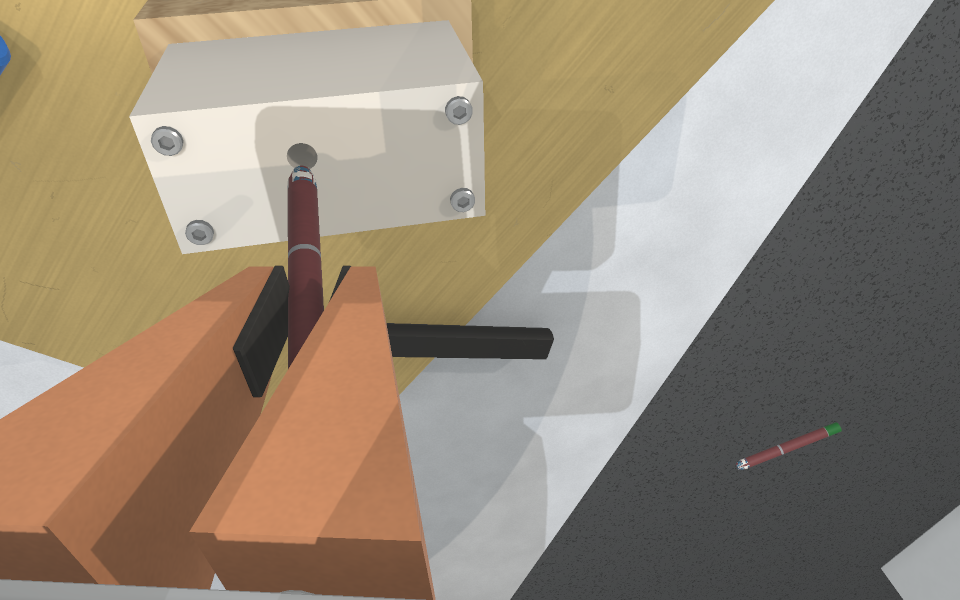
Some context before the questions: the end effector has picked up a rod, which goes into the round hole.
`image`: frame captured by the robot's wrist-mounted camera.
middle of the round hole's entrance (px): [302, 156]
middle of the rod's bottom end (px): [302, 173]
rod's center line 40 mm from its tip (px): [306, 316]
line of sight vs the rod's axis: 35°
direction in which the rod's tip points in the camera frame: [-0.20, -0.71, 0.68]
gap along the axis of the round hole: 7.7 mm
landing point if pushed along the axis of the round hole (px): [302, 156]

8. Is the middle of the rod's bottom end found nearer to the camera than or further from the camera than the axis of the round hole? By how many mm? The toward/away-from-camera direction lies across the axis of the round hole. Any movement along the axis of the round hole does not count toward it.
nearer, 0.1 mm

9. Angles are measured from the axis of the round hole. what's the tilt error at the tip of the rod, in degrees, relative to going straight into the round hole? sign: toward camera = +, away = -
+7°

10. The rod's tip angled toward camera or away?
toward

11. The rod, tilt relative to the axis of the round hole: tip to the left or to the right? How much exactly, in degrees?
left, 2°

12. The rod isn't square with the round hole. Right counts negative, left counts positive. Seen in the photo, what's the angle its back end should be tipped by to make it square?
2°

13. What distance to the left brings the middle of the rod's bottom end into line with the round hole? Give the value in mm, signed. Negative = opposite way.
0.1
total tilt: 7°
